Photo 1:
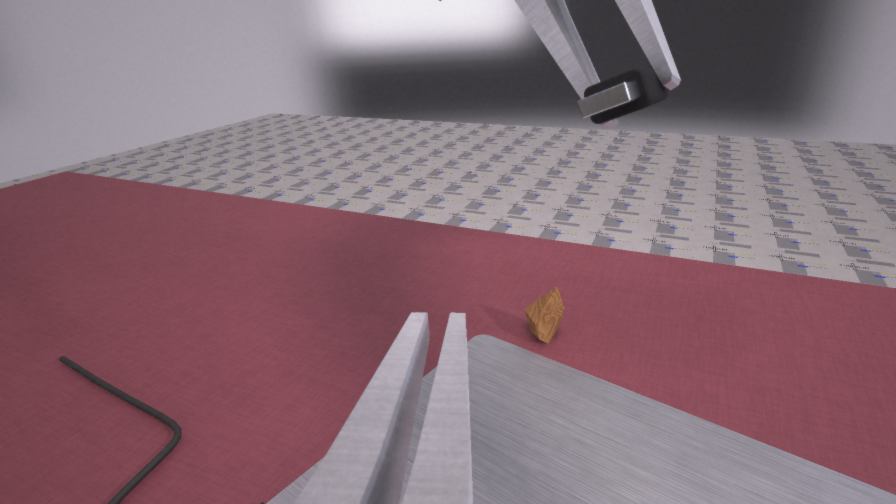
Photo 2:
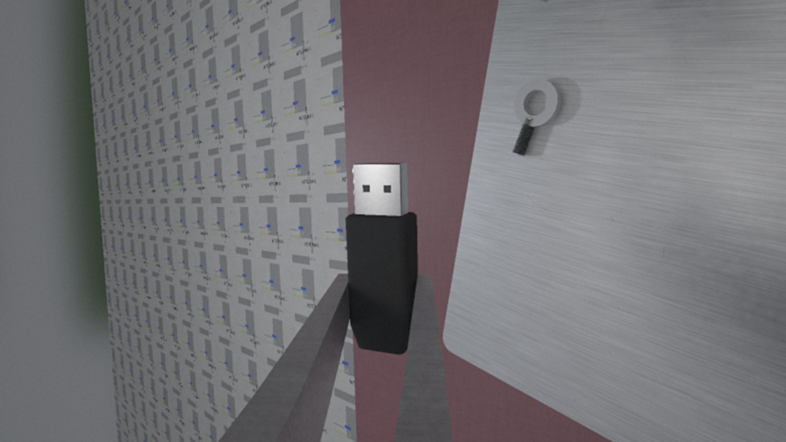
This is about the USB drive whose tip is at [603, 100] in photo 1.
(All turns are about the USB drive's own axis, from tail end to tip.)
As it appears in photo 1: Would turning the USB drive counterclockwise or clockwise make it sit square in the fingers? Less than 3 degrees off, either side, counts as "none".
Counterclockwise
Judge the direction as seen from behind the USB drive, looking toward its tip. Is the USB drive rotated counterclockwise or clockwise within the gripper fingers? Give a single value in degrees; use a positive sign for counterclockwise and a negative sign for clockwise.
14.1
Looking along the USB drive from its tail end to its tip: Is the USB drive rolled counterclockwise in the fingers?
Yes
